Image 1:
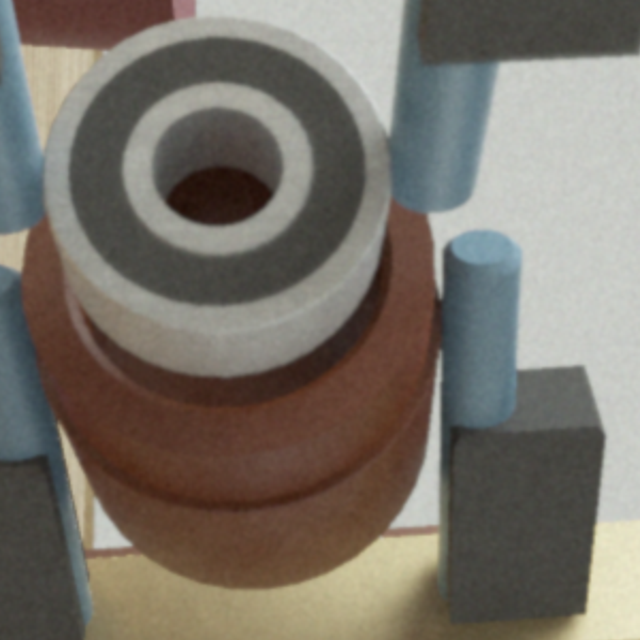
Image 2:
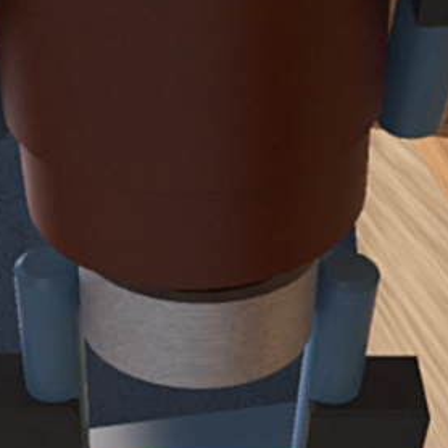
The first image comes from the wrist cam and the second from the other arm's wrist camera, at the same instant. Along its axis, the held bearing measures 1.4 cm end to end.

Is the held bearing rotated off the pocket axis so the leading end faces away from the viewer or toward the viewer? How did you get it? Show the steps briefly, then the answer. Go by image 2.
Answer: Leading end at [199, 235]
10 mm back along its center line: [198, 292]
If it were straight, that would be at [201, 288]
The difference has a component of 4.3 px toward the viewer
At about 4.15 px/mm, that's 4.3 / 4.15 = 1.0 mm
Its tail end leans asin(1.0 / 10) = 6° that way, so its leading end points away from the viewer
So: Away

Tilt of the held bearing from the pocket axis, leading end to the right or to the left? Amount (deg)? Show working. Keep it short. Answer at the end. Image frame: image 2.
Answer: Leading end at [199, 235]
10 mm back along its center line: [198, 292]
If it were straight, that would be at [201, 288]
The difference has a component of 3.5 px to the left
At about 6.5 px/mm, that's 3.5 / 6.5 = 0.5 mm
Its tail end leans asin(0.5 / 10) = 3° that way, so its leading end points to the right
So: 3° right

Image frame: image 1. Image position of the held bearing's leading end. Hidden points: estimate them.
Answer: [220, 220]

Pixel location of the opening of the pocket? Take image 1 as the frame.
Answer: [227, 258]

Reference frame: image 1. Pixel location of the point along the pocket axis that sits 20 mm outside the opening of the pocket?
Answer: [212, 171]

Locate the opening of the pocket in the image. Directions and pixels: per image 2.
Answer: [197, 182]

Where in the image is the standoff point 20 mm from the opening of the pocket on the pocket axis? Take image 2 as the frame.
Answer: [201, 289]

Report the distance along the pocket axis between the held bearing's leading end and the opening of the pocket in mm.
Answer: 9.5 mm

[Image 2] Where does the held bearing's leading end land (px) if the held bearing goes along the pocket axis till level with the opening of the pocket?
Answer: [197, 183]

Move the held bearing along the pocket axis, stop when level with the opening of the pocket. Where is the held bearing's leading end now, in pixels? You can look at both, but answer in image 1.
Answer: [227, 259]
